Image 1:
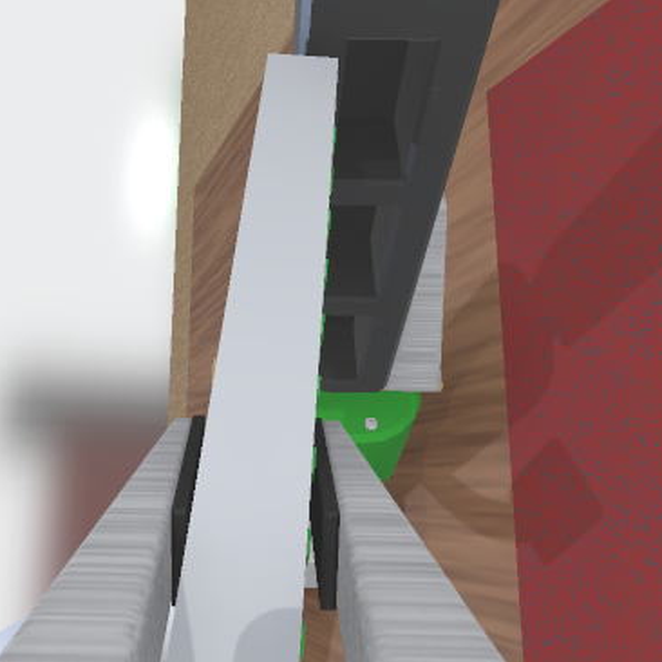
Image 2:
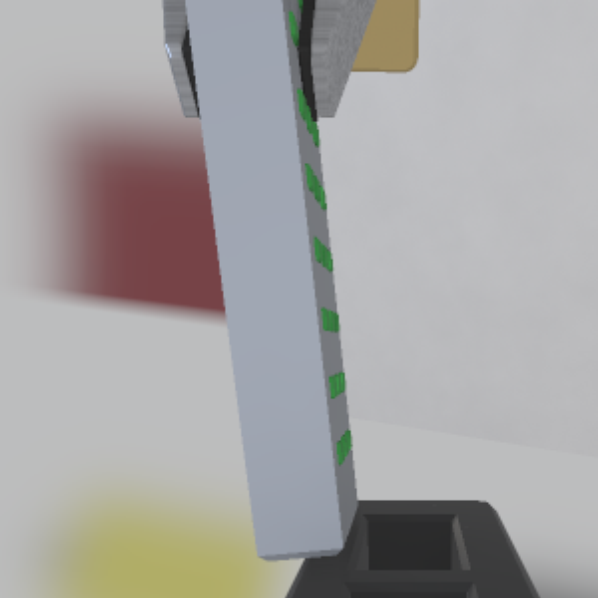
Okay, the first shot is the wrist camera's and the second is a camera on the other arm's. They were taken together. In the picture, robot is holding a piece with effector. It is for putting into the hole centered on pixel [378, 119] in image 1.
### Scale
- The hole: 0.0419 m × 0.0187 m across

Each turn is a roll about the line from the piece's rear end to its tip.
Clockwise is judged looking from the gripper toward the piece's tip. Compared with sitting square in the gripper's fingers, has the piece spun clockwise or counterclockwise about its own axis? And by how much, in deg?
0°

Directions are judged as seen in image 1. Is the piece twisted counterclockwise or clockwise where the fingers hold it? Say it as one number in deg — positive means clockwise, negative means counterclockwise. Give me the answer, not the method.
0
